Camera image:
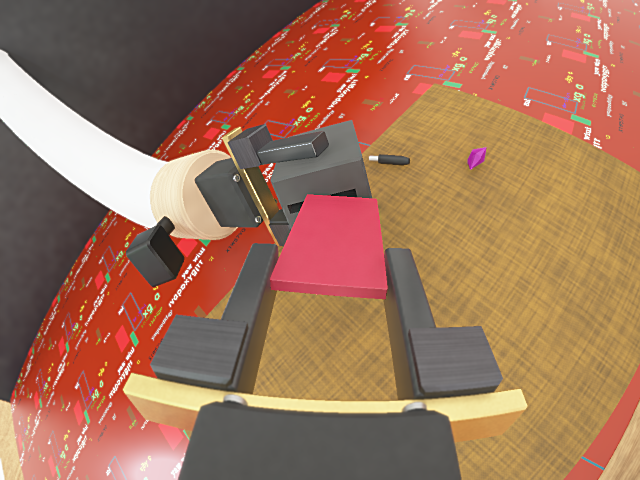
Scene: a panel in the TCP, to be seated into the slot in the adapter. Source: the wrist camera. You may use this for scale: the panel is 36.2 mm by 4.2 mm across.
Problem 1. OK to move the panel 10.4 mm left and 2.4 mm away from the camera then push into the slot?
No. Swing the panel's rear end 5.5° right and 9.6° away from the camera, pivoting on its tip. Twist it 16.8° counterclockwise, as seen from its rear end. Then make that move, and push it straight in.
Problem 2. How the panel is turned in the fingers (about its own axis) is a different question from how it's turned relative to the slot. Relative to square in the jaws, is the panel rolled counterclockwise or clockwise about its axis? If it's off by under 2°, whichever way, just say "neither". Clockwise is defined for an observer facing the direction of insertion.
neither
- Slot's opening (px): (321, 201)
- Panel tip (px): (341, 200)
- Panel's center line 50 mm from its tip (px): (334, 247)
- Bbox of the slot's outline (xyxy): [286, 188, 357, 213]
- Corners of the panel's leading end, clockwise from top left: (307, 194), (376, 198), (376, 206), (307, 201)
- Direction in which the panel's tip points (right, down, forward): [0.12, -0.47, 0.87]
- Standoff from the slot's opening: 3.4 mm
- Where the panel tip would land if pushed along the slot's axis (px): (341, 196)
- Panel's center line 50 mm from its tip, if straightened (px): (347, 265)
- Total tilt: 11.0°
